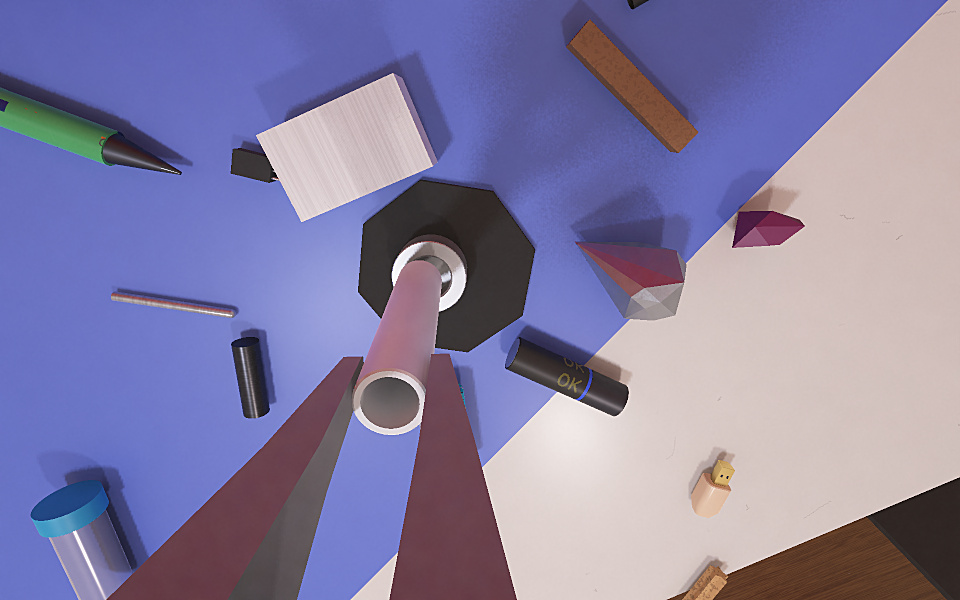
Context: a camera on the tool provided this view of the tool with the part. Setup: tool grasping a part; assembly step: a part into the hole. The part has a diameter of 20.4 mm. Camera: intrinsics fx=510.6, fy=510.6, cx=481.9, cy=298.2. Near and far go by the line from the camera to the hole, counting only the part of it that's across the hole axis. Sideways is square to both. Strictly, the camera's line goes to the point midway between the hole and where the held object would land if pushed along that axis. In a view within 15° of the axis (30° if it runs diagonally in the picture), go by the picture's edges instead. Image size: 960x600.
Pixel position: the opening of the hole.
[428, 278]
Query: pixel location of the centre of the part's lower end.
[419, 281]
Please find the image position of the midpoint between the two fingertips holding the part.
[398, 363]
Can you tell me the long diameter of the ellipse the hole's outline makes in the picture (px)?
44
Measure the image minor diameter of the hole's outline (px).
41
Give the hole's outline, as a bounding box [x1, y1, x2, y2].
[407, 257, 450, 298]
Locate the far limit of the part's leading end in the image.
[412, 300]
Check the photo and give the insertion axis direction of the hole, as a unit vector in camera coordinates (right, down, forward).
[0.00, -0.33, 0.94]
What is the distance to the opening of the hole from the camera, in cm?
24.5 cm
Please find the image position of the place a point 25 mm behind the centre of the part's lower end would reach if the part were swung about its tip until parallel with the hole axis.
[413, 299]
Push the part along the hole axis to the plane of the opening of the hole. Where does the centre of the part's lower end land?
[421, 278]
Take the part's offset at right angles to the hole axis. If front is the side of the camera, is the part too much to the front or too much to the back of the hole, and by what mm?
Too much to the back, 1.4 mm.
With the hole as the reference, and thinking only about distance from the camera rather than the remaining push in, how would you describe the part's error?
Further from the camera than the target
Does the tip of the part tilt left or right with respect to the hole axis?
left
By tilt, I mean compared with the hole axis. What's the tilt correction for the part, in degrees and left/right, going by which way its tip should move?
2° right
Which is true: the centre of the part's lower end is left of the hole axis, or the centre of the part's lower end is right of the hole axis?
left
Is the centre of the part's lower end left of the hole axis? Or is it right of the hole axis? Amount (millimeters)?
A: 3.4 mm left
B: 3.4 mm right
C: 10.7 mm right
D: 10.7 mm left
A
